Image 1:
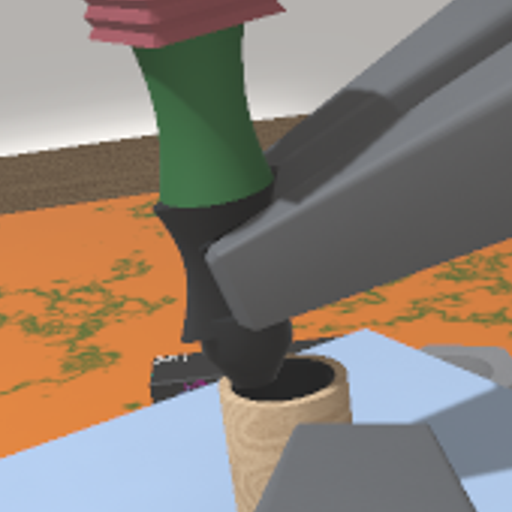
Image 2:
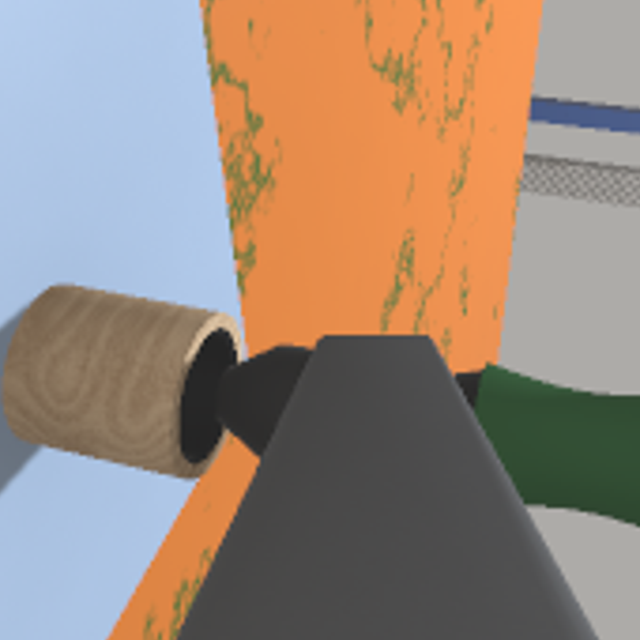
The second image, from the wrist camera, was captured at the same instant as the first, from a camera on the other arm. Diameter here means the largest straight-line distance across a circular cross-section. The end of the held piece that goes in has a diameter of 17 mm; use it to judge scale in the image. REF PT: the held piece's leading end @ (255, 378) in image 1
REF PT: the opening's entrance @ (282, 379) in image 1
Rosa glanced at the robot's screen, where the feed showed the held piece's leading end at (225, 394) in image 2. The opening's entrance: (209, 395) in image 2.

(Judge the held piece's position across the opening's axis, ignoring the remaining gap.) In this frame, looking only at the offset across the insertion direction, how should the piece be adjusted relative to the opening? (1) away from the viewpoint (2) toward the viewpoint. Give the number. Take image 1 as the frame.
2

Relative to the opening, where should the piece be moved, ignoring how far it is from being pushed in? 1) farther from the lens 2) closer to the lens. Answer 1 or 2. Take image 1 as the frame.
2

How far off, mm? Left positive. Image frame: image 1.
5.0 mm

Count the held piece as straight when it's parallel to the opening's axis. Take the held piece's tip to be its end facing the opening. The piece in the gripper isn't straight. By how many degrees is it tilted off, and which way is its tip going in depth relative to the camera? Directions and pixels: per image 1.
1.7°, tip away from the camera
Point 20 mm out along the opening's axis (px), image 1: (270, 277)
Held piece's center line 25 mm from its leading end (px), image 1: (229, 252)
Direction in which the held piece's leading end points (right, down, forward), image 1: [0.16, 0.92, 0.36]
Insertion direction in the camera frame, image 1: [0.10, 0.94, 0.33]
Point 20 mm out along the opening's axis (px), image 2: (341, 423)
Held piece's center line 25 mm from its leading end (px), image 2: (391, 420)
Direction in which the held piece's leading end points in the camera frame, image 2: [-0.97, -0.11, 0.23]
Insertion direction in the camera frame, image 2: [-0.95, -0.14, 0.29]
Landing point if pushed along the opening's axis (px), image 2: (223, 394)
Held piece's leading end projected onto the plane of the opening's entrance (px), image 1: (255, 380)

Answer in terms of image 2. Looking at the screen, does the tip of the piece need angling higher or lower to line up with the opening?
Higher
